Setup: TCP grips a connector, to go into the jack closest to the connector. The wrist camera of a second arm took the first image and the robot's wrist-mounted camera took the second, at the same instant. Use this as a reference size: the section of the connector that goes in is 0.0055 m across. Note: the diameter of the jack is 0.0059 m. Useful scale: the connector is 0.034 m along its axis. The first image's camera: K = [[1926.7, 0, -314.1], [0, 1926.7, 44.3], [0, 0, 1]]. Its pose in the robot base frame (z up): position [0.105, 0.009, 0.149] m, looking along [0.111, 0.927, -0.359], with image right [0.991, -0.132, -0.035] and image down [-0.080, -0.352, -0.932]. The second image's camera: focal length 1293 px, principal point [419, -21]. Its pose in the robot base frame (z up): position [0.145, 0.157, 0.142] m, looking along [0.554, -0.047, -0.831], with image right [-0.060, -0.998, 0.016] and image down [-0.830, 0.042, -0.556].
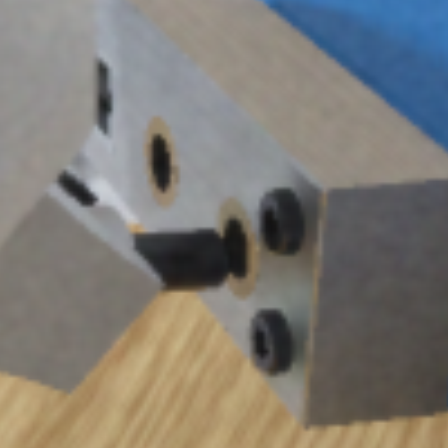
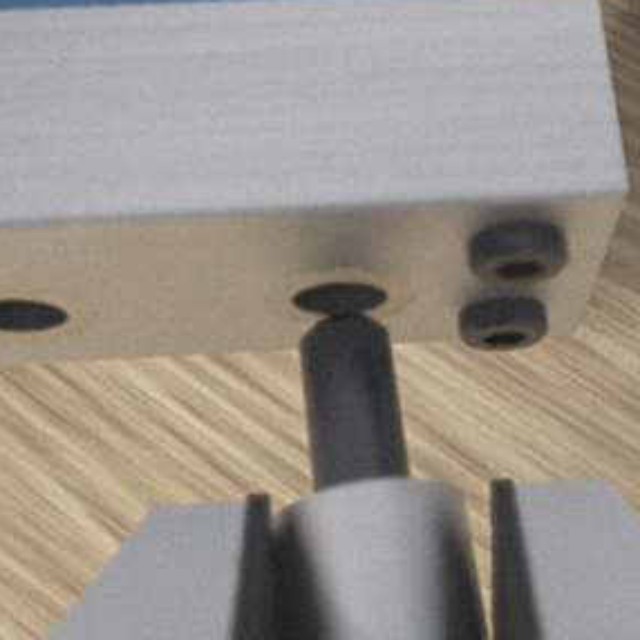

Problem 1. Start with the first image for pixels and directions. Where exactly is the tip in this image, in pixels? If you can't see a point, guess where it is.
[221, 258]
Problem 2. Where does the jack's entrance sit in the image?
[236, 248]
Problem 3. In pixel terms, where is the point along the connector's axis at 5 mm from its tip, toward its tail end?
[170, 261]
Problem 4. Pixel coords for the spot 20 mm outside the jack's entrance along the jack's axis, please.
[23, 268]
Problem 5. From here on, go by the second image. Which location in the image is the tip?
[342, 326]
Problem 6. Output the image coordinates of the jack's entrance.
[340, 298]
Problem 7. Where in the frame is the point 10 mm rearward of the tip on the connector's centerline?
[364, 495]
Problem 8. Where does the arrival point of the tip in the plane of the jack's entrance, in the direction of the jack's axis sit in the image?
[341, 303]
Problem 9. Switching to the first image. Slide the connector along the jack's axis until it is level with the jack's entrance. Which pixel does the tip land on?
[236, 257]
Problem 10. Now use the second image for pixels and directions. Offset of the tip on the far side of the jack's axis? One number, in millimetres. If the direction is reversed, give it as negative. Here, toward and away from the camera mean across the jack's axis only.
0.8
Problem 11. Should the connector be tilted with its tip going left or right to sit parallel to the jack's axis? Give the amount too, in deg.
5 degrees right
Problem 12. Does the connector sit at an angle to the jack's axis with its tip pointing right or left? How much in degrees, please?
5 degrees left
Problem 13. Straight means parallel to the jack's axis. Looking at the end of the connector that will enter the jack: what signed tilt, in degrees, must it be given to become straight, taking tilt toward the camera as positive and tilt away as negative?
5°
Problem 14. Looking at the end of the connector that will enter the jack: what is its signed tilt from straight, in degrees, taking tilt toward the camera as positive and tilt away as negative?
-5°
